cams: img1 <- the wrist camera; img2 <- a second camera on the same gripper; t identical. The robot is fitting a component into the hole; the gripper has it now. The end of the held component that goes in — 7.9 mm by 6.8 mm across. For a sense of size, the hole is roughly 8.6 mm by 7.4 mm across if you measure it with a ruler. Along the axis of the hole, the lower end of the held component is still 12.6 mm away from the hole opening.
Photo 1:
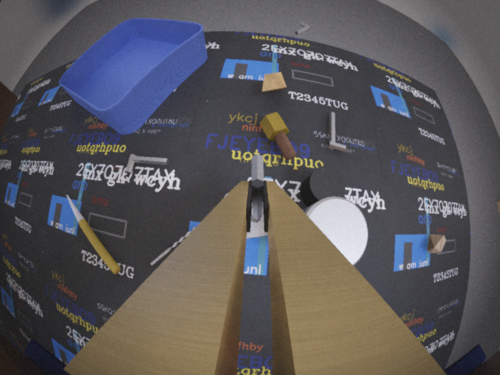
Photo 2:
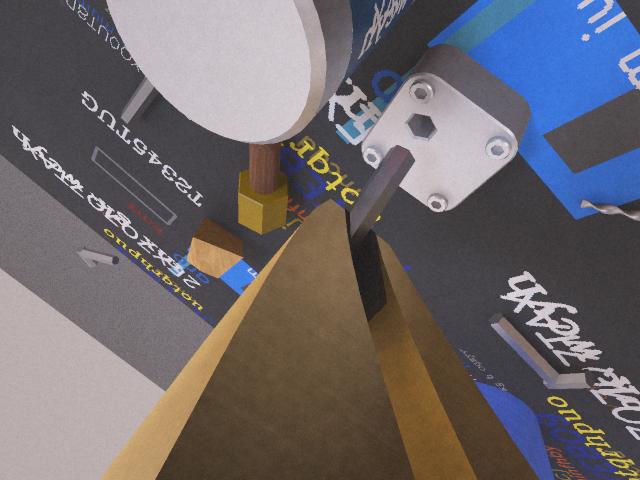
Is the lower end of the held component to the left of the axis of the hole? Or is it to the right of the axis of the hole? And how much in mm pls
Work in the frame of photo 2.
0.2 mm left

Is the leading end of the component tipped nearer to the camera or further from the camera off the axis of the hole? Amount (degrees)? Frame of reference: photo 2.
21 deg nearer

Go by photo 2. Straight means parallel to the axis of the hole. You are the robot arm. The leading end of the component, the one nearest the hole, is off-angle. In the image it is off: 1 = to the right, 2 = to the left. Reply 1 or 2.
1

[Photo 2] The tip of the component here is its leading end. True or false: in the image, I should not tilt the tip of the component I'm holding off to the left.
False

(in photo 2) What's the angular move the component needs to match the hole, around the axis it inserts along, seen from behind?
10 degrees counterclockwise

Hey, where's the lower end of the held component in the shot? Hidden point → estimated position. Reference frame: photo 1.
(257, 215)

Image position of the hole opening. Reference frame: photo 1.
(256, 217)

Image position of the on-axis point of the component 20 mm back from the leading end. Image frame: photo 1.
(257, 201)

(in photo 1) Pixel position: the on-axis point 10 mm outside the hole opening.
(256, 216)

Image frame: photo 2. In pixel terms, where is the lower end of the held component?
(403, 153)

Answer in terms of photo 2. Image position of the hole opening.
(420, 127)

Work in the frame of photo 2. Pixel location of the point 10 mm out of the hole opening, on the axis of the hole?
(408, 147)

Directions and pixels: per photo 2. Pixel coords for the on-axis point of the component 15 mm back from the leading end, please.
(374, 196)

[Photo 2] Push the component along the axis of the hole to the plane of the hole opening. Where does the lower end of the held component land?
(419, 127)

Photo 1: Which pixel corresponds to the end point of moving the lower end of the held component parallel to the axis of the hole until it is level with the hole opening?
(256, 217)
